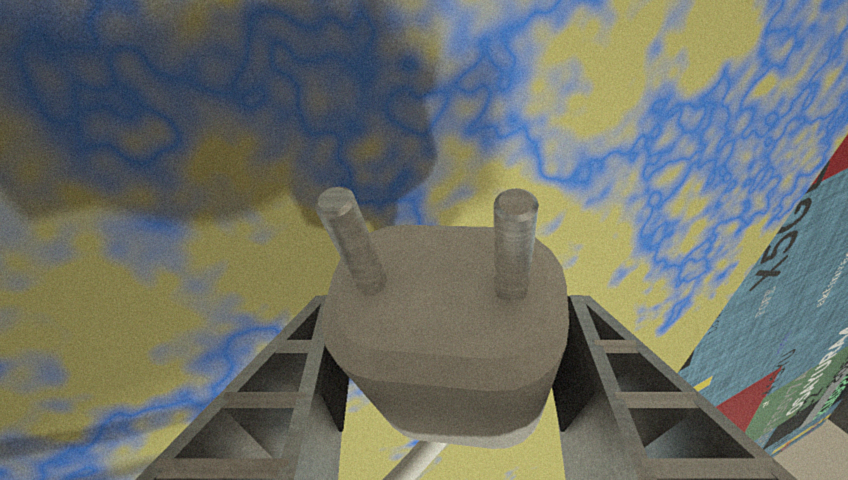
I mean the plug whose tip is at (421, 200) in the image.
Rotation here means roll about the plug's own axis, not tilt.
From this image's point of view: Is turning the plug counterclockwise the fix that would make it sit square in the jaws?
yes
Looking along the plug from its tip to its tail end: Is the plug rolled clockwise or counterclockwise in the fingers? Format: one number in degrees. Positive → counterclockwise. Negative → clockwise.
-8
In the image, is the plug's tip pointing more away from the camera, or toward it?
toward
